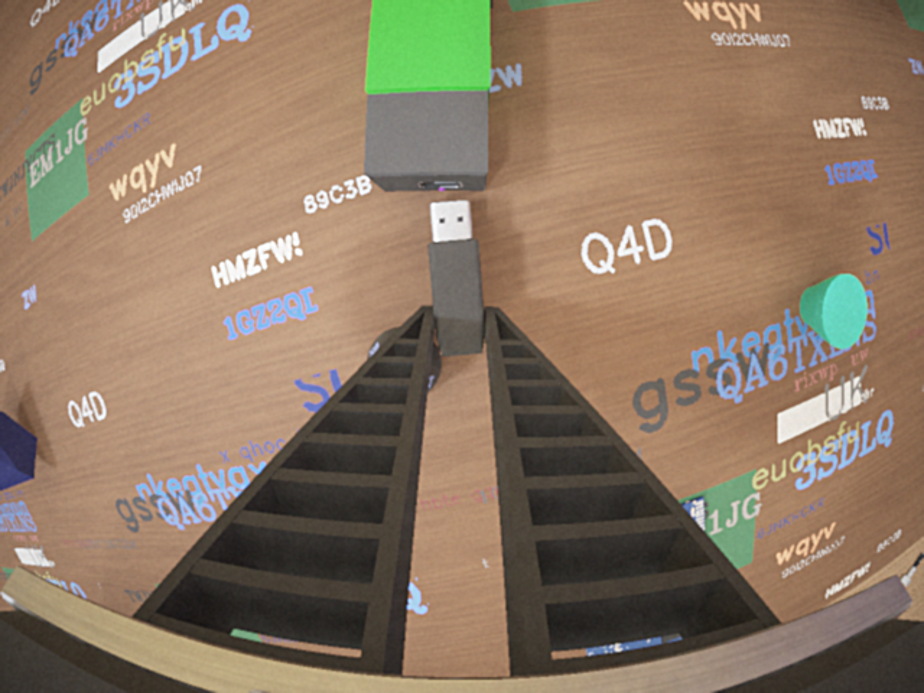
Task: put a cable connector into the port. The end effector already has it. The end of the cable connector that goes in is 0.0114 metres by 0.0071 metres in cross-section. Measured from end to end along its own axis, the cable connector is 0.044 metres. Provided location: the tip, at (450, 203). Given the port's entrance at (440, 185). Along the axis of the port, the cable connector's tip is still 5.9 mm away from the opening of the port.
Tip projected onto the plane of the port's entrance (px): (450, 183)
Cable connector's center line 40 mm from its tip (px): (461, 340)

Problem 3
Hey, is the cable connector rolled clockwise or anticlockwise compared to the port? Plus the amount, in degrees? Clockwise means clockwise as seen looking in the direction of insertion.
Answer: Clockwise, 2°
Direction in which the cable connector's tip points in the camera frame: [-0.08, -0.98, -0.19]

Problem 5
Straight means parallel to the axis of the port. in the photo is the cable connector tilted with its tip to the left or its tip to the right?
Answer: left

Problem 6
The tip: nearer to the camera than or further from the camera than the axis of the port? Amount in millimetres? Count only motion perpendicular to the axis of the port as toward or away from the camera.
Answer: Can't tell exactly from this view: somewhere between 10 mm nearer and 1 mm further. A closer look or another angle would help.
